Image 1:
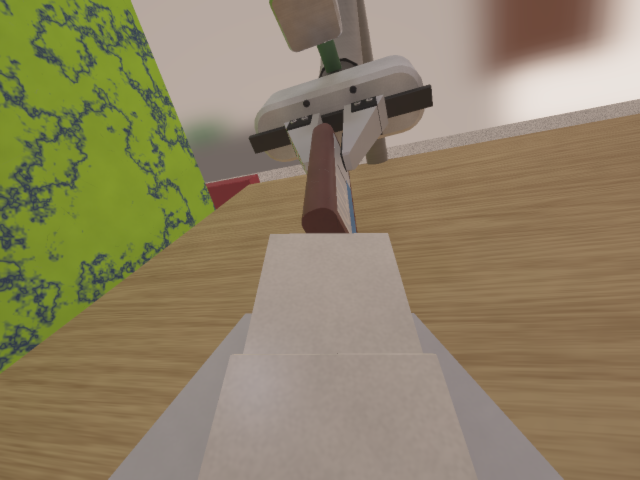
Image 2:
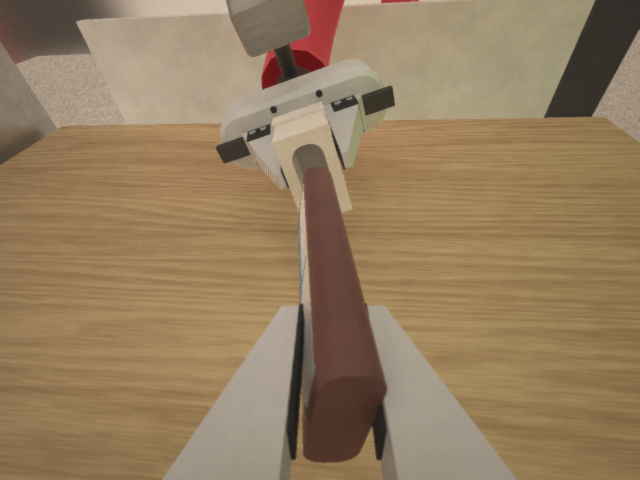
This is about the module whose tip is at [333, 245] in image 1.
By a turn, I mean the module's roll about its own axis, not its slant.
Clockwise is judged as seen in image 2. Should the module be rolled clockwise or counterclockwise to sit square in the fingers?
counterclockwise

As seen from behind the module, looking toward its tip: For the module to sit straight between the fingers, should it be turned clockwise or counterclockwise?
counterclockwise

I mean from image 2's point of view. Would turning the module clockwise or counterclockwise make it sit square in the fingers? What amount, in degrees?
counterclockwise, 9°

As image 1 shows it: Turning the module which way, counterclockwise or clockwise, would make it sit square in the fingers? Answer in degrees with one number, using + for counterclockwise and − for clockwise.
-9
